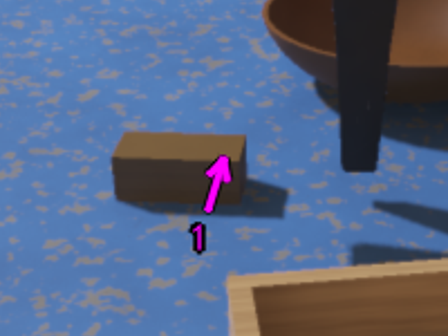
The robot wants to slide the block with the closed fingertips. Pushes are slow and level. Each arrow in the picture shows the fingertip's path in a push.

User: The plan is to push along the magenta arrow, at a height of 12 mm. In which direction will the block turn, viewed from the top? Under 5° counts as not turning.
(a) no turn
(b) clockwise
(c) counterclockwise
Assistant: c
